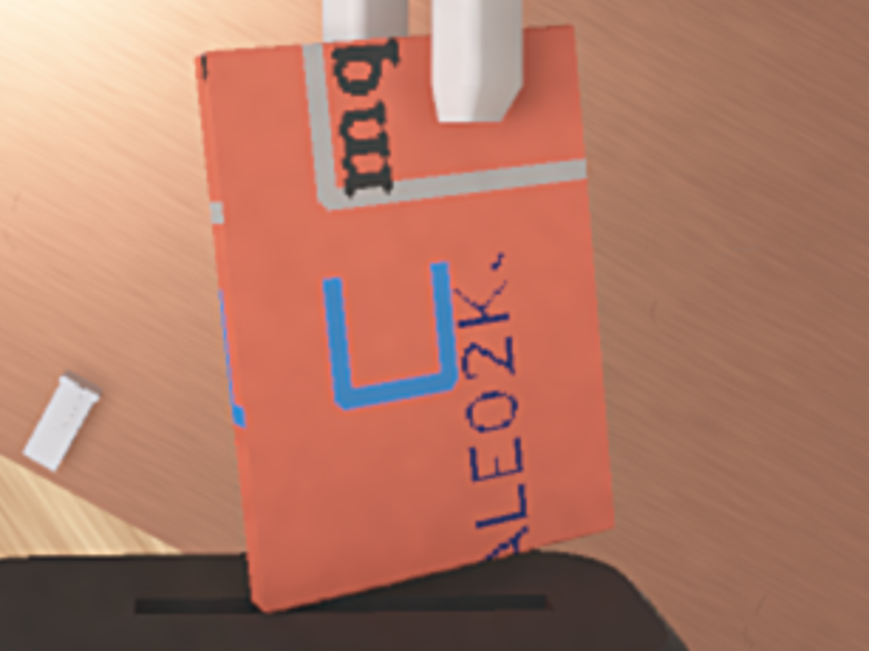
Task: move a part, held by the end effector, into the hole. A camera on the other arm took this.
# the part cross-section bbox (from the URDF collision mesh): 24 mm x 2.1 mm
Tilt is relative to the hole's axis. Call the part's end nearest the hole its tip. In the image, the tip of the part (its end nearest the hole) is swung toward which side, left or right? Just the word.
right

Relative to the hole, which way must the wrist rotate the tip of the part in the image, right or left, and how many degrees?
Left, 5 degrees

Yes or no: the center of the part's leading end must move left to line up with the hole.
Yes

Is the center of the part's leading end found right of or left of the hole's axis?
Right

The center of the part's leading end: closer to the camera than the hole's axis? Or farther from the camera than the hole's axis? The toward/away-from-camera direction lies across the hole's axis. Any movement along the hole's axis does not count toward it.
Farther

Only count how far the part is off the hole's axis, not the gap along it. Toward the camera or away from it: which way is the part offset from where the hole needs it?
Away

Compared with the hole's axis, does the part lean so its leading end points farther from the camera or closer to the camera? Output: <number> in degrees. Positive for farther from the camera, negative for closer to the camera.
0

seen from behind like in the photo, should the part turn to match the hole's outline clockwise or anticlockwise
clockwise

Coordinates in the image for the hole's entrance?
x=341, y=604

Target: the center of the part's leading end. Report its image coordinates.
x=441, y=565

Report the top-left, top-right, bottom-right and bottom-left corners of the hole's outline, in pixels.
x=136, y=598, x=545, y=594, x=554, y=609, x=131, y=614

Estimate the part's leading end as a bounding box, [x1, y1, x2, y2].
[253, 522, 615, 615]

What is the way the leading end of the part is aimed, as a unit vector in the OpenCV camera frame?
[0.10, 0.99, 0.09]

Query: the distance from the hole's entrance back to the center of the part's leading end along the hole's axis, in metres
0.001

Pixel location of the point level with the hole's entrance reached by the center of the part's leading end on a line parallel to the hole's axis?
x=441, y=583

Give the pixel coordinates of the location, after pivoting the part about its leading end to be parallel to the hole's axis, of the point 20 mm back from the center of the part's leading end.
x=442, y=239
